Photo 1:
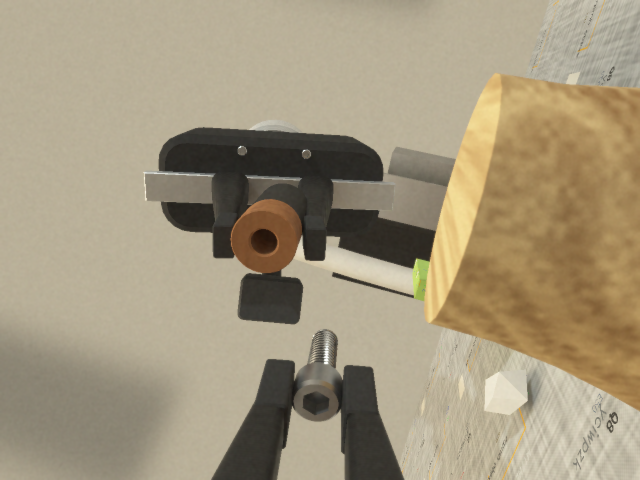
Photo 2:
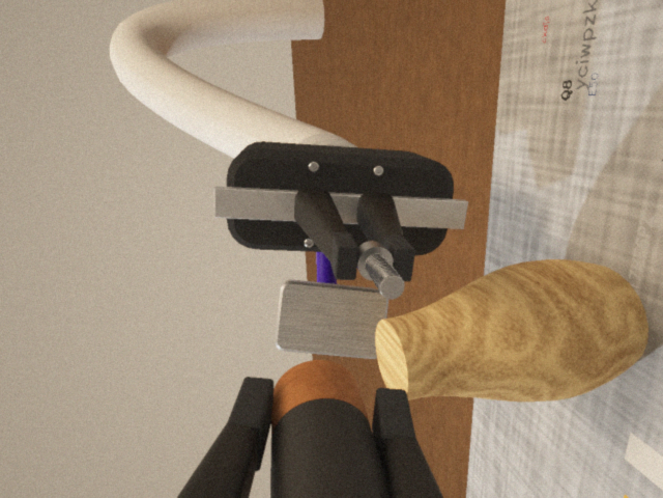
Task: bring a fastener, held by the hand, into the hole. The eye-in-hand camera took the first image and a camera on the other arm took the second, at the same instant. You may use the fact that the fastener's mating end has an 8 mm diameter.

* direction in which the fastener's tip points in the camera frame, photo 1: [0.09, -0.32, 0.94]
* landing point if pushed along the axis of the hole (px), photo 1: (328, 306)
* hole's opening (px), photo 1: (263, 242)
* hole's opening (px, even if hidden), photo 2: (316, 397)
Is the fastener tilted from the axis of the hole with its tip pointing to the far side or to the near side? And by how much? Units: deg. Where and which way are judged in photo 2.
far side, 0.5 deg
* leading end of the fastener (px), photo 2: (392, 287)
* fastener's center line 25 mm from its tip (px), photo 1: (317, 393)
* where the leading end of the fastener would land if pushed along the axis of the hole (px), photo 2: (414, 322)
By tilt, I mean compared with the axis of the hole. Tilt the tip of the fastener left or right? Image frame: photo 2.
Left
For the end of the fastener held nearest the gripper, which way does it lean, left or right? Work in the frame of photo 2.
left
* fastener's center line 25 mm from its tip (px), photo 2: (372, 259)
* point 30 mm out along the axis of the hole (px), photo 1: (242, 277)
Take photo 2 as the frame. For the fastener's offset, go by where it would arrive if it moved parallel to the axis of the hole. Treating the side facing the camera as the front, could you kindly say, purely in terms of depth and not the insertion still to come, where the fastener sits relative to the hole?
In front of it
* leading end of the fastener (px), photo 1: (325, 339)
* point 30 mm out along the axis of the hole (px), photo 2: (308, 339)
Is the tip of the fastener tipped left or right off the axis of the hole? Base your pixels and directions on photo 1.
right
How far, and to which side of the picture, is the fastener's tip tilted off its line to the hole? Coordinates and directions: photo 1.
1.6° to the right
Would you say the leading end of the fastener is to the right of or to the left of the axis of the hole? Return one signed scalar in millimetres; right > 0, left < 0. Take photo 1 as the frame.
+27.5
